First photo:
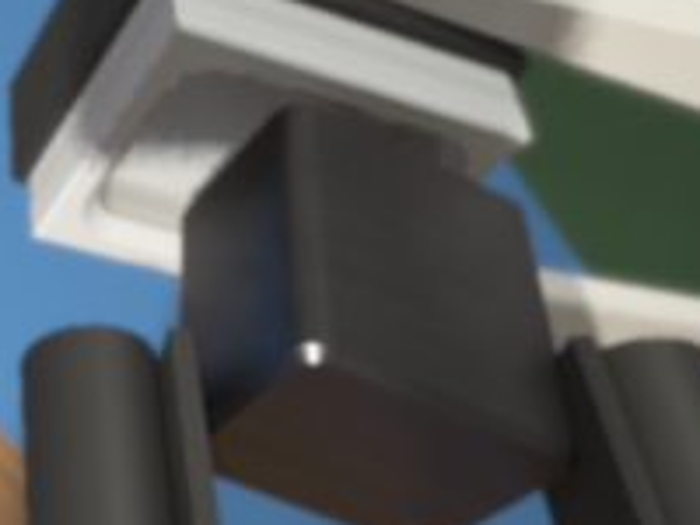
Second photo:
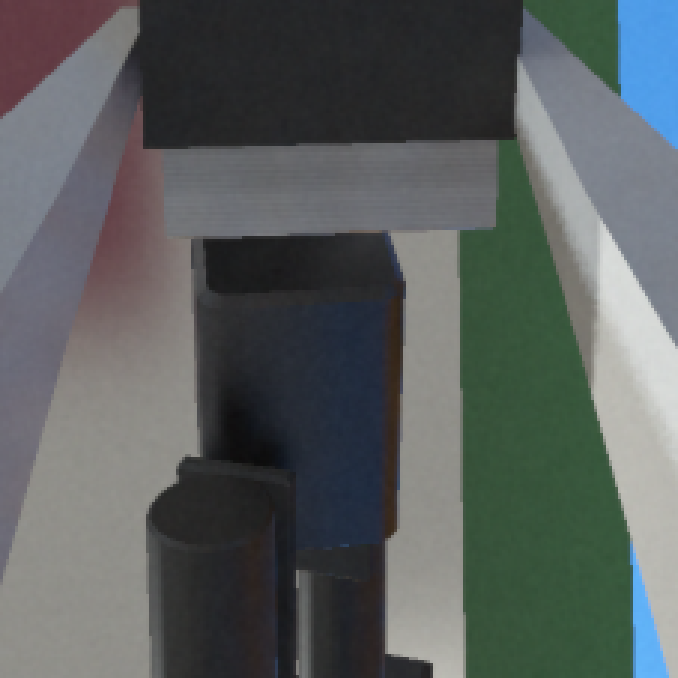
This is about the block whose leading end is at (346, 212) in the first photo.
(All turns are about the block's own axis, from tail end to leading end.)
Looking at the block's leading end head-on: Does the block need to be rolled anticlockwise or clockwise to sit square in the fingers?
clockwise
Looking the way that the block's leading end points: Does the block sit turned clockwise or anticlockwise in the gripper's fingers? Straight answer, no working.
clockwise
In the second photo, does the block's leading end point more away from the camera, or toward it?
toward
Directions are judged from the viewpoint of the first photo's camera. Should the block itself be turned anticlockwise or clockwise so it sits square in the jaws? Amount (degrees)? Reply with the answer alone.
22.1° anticlockwise
